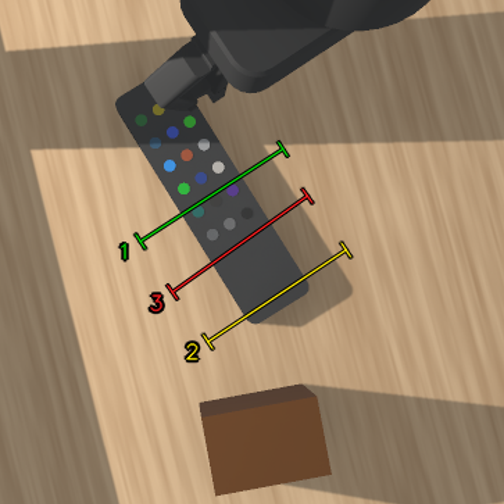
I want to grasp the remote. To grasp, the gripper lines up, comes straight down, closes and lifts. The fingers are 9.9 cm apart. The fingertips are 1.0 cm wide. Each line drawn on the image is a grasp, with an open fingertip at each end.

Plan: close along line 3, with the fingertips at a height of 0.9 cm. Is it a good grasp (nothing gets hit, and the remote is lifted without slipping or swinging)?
Yes.
